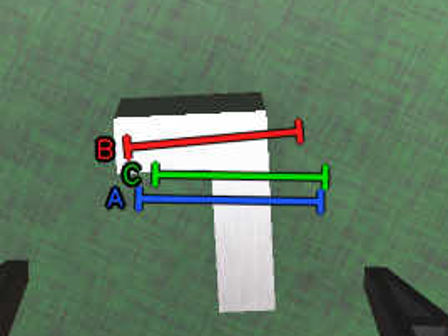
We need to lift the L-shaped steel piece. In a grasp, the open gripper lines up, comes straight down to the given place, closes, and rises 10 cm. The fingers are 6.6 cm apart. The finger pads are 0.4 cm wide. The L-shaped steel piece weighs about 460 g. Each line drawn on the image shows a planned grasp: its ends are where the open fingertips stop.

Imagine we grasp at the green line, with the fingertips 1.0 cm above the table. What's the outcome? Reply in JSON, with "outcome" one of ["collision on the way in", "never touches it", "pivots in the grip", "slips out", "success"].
{"outcome": "success"}
